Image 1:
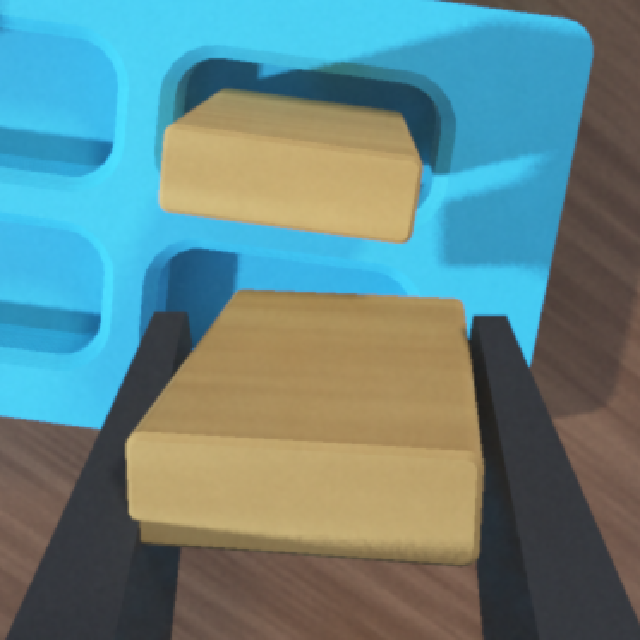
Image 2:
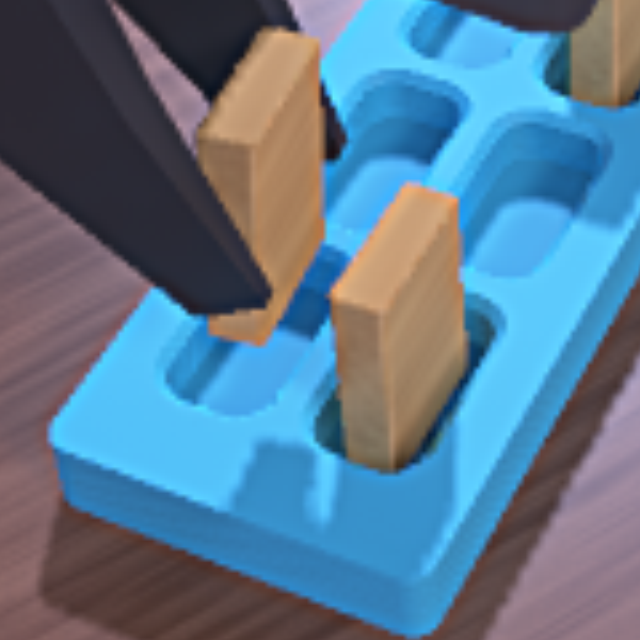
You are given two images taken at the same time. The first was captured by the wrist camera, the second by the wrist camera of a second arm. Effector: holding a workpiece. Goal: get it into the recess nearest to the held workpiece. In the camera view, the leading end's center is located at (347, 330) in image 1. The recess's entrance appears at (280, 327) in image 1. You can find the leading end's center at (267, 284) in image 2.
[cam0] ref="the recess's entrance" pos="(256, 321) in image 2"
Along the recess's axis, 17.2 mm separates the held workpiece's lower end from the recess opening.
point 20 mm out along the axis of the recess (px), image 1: (264, 401)
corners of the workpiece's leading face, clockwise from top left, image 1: (238, 291), (460, 301), (457, 370), (239, 359)
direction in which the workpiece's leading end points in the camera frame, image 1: [0.11, -0.22, 0.97]
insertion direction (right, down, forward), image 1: [0.02, -0.25, 0.97]
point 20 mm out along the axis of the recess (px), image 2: (242, 217)
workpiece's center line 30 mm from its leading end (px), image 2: (259, 99)
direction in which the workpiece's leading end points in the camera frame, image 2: [0.03, 0.78, 0.63]
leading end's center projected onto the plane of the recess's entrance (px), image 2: (279, 374)
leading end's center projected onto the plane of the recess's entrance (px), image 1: (348, 277)

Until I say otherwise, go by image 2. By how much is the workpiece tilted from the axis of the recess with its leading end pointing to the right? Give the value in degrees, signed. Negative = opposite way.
-3.7

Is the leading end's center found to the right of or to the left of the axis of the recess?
right

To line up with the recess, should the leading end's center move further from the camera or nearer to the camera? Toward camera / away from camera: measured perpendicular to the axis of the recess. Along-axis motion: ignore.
further

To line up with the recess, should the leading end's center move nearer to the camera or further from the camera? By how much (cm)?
further, 0.98 cm

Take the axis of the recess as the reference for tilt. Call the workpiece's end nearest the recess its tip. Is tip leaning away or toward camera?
toward

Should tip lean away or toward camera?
away

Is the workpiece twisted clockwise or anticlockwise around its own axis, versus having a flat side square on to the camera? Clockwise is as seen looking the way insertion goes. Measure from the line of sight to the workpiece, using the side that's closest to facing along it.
clockwise

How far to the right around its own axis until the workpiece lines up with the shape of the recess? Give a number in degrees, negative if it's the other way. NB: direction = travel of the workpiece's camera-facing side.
-7.1

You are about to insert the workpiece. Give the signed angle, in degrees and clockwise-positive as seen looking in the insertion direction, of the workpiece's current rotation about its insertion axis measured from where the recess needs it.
-7.1°
